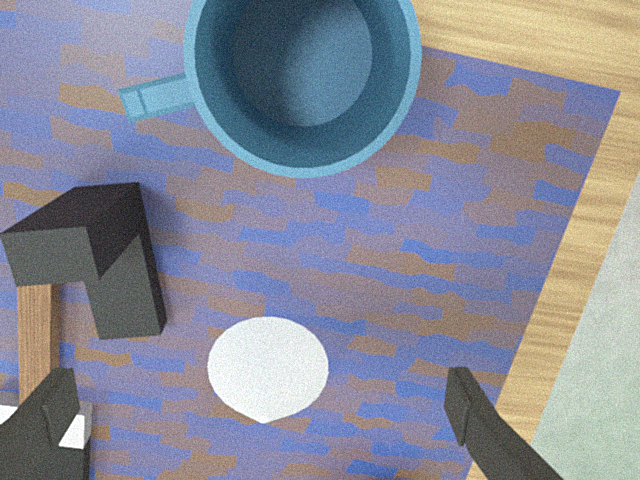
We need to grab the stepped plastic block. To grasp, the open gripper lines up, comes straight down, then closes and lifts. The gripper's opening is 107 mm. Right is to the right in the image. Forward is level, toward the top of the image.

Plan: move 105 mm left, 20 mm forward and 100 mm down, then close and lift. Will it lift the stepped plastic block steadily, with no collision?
Yes

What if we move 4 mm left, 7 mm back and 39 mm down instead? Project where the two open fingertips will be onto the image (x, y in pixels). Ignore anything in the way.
(113, 337) and (405, 337)

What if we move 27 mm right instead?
(172, 386) and (535, 385)

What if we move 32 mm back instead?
(95, 474) and (436, 470)

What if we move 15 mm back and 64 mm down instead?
(146, 322) and (402, 322)
